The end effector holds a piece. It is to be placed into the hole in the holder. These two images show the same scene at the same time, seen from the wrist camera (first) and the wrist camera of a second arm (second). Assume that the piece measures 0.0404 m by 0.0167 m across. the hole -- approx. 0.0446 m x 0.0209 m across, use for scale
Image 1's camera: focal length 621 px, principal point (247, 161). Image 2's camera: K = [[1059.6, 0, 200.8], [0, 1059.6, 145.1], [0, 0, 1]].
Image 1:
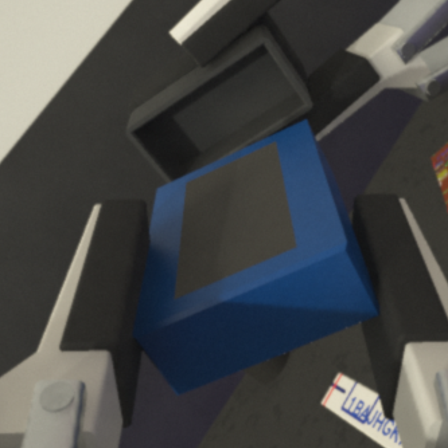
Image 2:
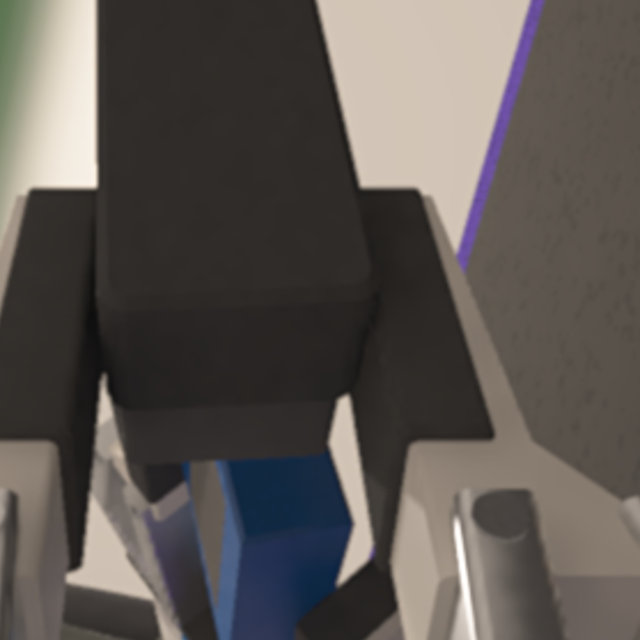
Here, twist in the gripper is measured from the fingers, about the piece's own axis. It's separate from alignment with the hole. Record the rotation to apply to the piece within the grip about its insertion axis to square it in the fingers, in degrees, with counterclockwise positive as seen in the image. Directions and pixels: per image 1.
-26°

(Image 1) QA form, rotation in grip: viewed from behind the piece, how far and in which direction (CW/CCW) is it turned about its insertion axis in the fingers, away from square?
26° CCW

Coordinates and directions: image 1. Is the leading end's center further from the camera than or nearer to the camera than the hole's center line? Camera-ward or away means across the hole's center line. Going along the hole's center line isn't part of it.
Further

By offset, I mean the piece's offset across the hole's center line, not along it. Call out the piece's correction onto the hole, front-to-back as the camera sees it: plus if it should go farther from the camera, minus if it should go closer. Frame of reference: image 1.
-5.8 mm

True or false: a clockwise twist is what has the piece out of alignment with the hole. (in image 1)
True

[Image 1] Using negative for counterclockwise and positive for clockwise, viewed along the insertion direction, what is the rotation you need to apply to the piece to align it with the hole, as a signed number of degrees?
-8°

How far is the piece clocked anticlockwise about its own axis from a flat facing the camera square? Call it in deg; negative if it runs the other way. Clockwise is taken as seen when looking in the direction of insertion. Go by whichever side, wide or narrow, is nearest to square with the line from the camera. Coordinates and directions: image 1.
22

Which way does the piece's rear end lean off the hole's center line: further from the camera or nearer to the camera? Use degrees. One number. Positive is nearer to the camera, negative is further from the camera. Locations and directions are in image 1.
0
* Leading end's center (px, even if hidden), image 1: (245, 180)
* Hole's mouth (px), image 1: (218, 119)
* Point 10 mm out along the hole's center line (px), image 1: (218, 133)
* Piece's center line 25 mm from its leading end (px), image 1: (249, 235)
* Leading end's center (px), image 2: (263, 406)
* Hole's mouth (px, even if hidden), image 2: (212, 293)
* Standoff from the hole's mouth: 26.6 mm
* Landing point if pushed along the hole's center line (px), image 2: (275, 304)
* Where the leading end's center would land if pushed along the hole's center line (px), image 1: (242, 136)
